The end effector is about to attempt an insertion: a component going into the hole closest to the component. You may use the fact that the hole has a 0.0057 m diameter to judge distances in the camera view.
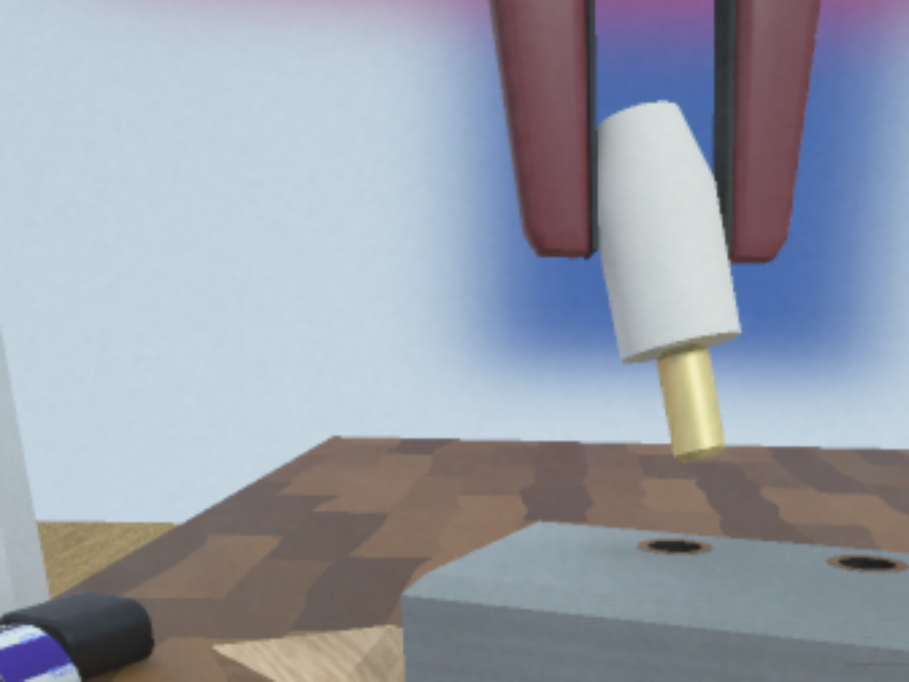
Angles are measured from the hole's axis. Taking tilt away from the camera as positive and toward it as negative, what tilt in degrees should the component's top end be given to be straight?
-8.3°
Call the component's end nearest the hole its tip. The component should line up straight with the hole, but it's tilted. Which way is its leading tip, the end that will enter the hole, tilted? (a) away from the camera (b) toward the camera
b
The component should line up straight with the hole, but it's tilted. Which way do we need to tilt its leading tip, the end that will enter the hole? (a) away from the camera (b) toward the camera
a
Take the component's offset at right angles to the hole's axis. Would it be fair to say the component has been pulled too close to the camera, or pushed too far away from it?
pushed
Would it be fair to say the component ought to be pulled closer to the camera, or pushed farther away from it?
pulled
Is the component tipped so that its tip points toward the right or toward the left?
Its tip points toward the right.
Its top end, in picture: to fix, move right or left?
right
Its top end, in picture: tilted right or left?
left
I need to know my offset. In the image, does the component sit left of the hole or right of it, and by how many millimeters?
Right of it, 2 mm
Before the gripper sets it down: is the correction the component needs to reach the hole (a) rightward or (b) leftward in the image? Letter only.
b
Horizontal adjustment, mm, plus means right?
-2 mm
